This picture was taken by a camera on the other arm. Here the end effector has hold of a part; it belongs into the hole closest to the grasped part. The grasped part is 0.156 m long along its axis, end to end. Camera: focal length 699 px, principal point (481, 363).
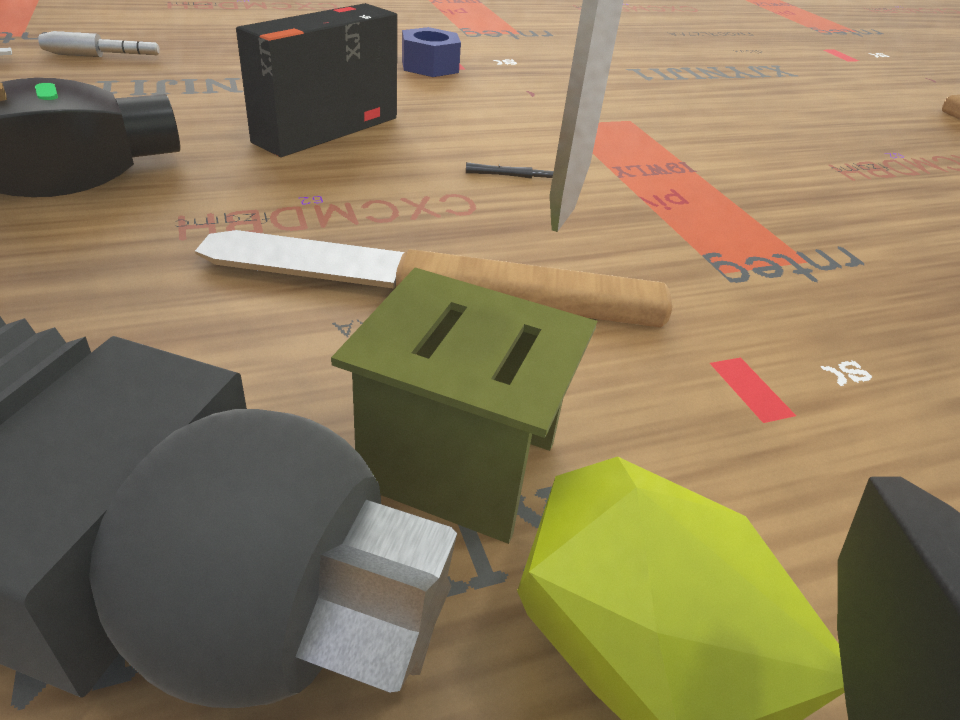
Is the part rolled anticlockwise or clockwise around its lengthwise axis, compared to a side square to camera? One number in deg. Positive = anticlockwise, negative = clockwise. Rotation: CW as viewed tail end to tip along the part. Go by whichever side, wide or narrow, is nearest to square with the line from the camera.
-12
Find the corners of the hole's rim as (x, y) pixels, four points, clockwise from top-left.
(524, 324), (541, 329), (509, 385), (490, 379)
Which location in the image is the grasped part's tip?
(563, 219)
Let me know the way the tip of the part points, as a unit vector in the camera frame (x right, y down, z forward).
[-0.10, 0.79, 0.61]
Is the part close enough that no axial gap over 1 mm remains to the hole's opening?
No
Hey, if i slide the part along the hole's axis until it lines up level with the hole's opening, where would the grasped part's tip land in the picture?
(540, 346)
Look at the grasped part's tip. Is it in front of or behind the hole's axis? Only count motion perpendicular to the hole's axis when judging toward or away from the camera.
Behind
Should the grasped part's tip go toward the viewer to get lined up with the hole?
Yes
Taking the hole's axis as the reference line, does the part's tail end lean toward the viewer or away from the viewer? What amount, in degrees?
Away, 2°
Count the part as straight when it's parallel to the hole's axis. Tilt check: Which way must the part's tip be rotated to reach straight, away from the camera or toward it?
The tip must be rotated 2° away from the camera.
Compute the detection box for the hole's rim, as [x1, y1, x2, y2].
[490, 324, 541, 385]
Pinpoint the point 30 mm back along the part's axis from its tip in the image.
(595, 48)
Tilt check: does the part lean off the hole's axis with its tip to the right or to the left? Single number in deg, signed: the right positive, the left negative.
0
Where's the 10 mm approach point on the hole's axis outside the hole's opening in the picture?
(523, 314)
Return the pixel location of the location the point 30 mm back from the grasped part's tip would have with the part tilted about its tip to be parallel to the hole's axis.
(594, 49)
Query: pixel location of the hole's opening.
(517, 352)
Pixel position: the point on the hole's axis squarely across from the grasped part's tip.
(537, 224)
